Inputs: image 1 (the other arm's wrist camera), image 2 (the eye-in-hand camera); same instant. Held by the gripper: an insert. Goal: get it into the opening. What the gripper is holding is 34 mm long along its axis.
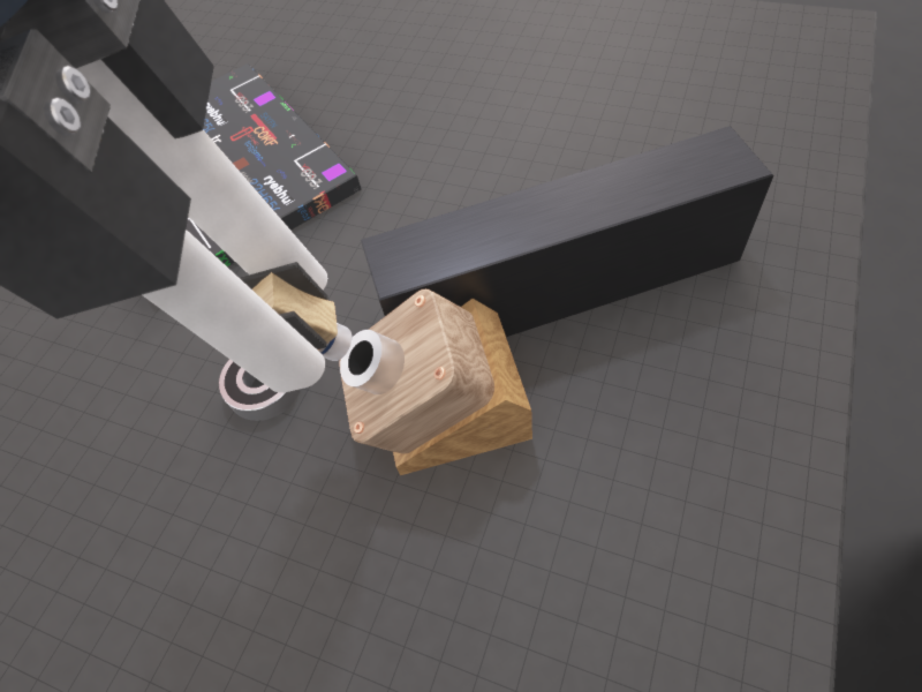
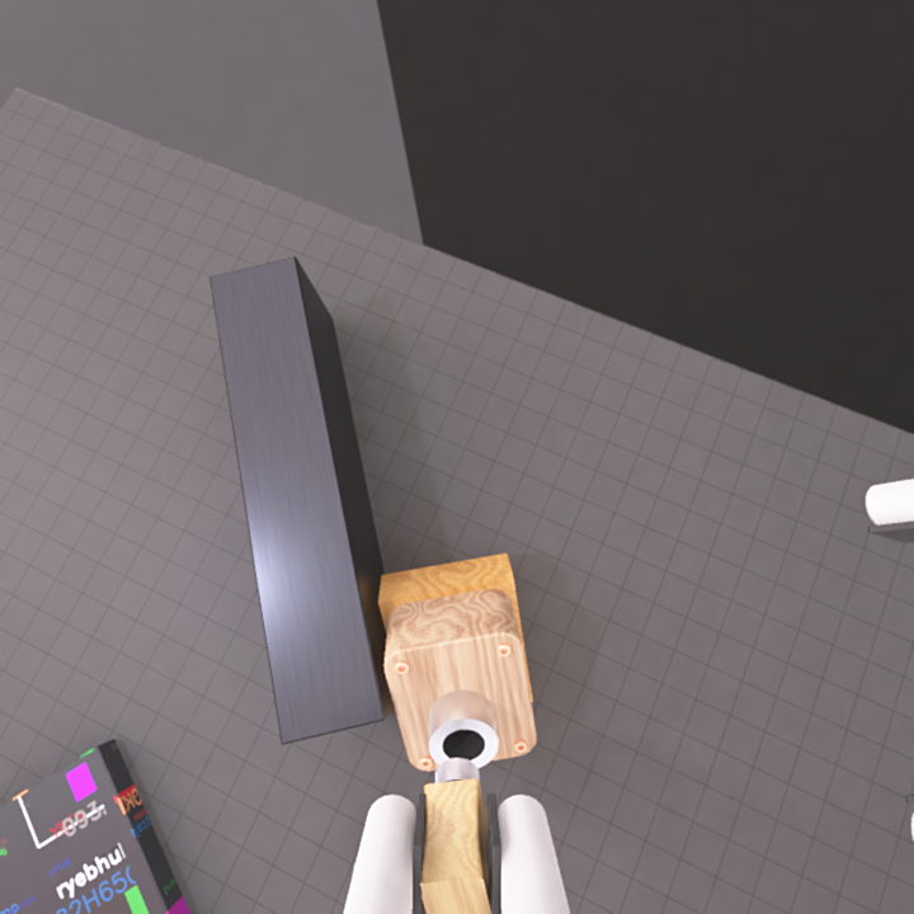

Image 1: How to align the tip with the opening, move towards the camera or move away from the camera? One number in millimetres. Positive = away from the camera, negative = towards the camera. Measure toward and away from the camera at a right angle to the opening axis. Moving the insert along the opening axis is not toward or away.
-1.6

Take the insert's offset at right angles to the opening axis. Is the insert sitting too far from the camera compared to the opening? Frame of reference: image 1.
Yes

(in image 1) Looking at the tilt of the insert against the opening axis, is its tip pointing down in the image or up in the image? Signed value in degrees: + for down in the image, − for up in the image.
+1

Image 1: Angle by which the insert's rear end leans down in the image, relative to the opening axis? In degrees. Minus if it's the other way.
-1

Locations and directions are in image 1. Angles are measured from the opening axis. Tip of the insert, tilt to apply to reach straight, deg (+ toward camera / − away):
-3°
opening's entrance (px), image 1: x=360, y=357
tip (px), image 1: x=340, y=344
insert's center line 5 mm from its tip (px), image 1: x=328, y=339
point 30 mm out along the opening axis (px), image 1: x=289, y=329
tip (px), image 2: x=457, y=772
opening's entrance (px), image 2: x=463, y=745
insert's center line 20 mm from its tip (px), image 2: x=457, y=846
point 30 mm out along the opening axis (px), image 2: x=471, y=848
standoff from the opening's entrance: 8.7 mm
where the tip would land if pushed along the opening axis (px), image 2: x=455, y=746
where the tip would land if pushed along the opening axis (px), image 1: x=359, y=352
